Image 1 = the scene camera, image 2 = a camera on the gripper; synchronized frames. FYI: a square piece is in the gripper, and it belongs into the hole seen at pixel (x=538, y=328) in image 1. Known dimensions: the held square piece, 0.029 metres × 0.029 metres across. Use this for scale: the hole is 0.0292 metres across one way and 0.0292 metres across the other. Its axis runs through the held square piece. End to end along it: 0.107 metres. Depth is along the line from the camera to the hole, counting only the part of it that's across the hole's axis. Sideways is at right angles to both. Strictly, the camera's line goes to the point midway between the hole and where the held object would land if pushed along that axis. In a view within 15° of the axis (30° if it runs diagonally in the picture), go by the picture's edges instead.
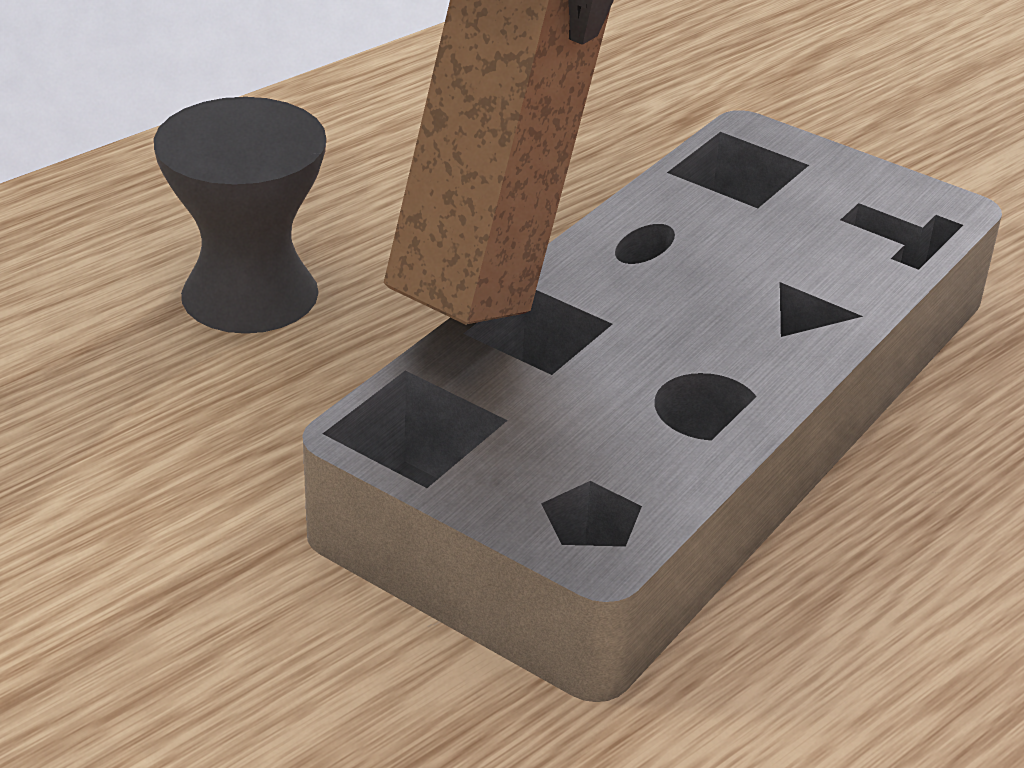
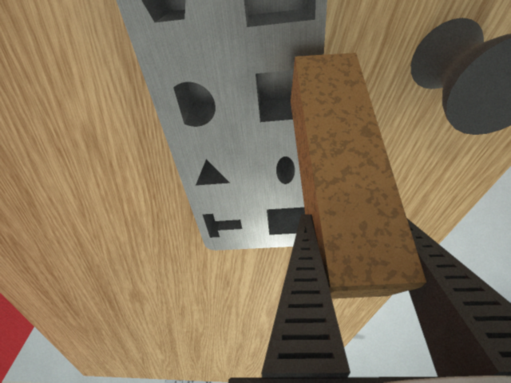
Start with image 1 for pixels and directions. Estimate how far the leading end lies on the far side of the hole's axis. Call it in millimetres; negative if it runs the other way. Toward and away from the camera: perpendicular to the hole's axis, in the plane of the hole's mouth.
1.4

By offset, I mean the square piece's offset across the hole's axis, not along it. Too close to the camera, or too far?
Too far.

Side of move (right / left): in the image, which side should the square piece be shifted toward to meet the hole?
Right

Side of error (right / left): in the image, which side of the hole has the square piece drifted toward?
Left

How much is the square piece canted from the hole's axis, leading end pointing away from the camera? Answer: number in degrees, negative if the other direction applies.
-18

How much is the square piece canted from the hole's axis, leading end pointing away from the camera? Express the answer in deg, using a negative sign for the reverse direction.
-18

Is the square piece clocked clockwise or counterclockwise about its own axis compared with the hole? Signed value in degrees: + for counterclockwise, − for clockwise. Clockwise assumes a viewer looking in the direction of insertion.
-3

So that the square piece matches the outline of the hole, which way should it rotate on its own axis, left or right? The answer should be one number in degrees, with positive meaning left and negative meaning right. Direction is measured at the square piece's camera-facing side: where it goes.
-3

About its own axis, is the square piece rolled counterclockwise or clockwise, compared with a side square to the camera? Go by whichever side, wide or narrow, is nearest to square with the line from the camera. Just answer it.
Clockwise
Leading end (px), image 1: (456, 301)
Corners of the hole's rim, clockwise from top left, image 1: (463, 333), (526, 285), (613, 323), (551, 375)
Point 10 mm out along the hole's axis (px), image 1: (540, 298)
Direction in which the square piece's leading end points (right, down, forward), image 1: [-0.24, 0.91, 0.33]
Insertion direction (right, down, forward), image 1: [-0.04, 0.79, 0.62]
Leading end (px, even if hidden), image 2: (320, 77)
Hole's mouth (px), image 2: (283, 97)
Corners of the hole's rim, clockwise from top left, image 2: (255, 73), (309, 68), (307, 118), (260, 122)
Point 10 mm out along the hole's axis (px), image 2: (284, 104)
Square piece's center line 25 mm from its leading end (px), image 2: (327, 114)
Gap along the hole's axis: 7.1 mm
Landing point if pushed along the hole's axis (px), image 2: (317, 73)
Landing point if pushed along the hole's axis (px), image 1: (456, 322)
